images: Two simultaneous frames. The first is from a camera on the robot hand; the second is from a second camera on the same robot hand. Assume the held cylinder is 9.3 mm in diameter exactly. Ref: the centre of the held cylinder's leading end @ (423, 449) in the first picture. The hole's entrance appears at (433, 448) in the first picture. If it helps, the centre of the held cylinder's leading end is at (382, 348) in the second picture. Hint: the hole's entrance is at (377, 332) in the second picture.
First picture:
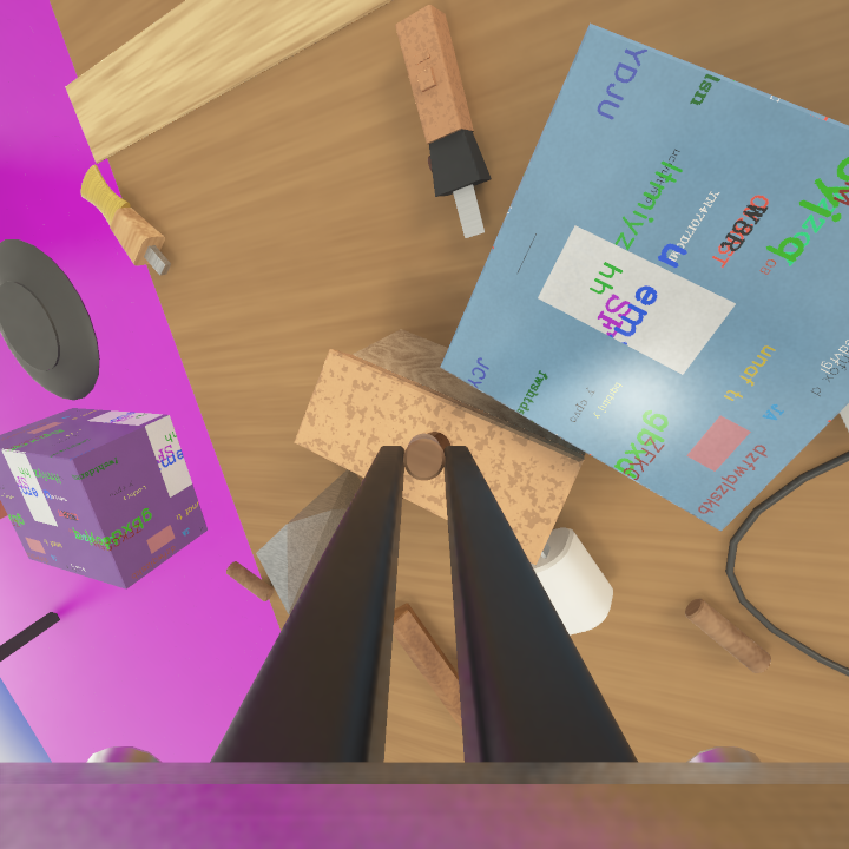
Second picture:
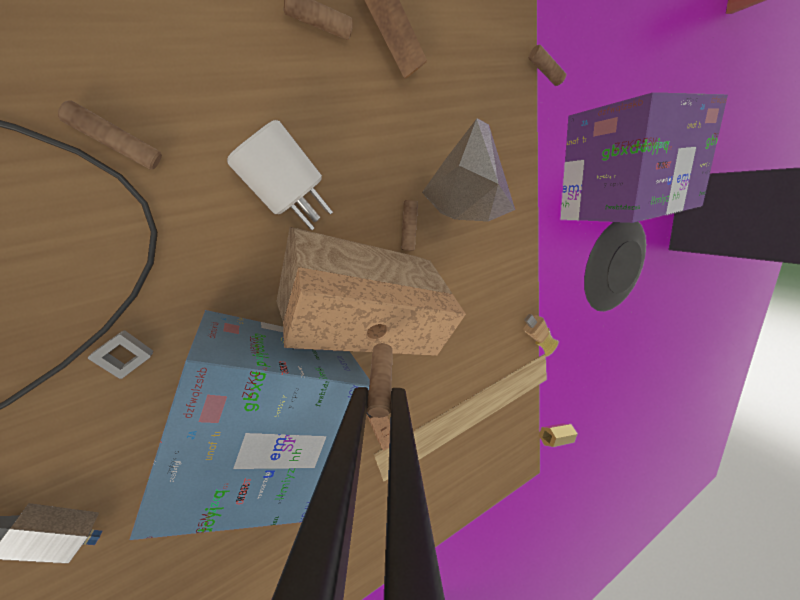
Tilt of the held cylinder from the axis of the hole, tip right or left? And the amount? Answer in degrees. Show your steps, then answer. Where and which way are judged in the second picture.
Tip at (382, 348)
30 mm back along its center line: (378, 408)
If it were straight, that would be at (402, 406)
The difference has a component of 23.0 px left
At about 2.58 px/mm, that's 23.0 / 2.58 = 8.9 mm
Its tail end leans asin(8.9 / 30) = 17° that way, so its tip points right
Final answer: right, 17°
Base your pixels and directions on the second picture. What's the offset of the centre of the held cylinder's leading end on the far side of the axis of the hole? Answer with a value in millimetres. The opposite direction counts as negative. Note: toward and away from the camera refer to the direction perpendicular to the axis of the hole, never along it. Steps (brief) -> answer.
The second picture: tip at (382, 348), hole at (377, 332)
The first picture: tip at (423, 449), hole at (433, 448)
Let g be the gap along the axis, d the offset away from the second picture's camera, and s the offset to the right in the second picture
s ≈ -0.1 mm
In the second picture it looks 7.7 mm out along the axis: 0.76 g + 0.66 d = 7.7
In the first picture it looks -0.3 mm across the axis (down is positive): -1.0 d - 0.03 s = -0.3
Solving: g = 9.9 mm, d = 0.3 mm
Final answer: 0.3
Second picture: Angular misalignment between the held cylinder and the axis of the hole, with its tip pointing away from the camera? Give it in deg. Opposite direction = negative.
4
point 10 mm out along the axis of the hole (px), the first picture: (423, 450)
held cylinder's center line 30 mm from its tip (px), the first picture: (424, 459)
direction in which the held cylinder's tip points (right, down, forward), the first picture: [0.00, 0.00, 1.00]
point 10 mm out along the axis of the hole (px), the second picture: (382, 348)
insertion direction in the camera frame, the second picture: [-0.30, -0.64, 0.71]
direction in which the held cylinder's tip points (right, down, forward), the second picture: [0.01, -0.66, 0.75]
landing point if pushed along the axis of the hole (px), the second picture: (377, 333)
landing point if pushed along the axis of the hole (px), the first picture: (433, 447)
